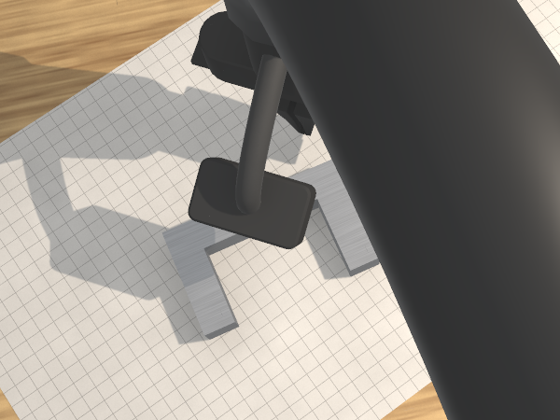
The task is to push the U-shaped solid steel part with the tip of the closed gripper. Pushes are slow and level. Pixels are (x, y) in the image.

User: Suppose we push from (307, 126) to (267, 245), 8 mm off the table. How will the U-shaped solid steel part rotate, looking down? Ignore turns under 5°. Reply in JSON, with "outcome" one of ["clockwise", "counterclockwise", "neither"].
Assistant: {"outcome": "clockwise"}
